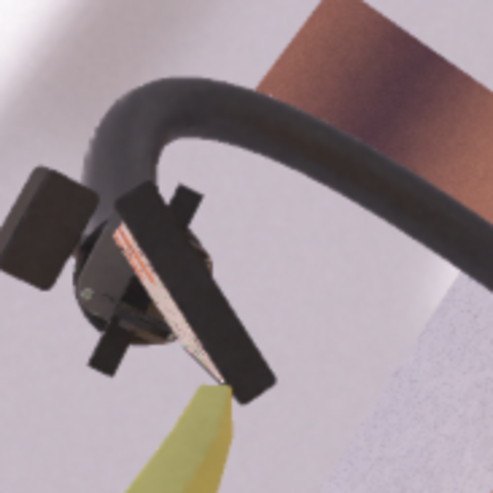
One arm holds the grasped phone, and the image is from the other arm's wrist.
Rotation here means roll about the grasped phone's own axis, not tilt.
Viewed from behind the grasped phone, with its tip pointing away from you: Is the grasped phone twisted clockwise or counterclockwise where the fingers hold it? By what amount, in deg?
counterclockwise, 31°

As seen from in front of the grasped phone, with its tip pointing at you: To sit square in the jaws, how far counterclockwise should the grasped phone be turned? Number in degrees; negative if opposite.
31

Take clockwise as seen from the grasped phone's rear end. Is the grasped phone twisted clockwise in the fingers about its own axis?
no

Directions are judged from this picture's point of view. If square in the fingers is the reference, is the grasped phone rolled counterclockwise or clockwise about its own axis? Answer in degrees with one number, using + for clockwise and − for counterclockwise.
31
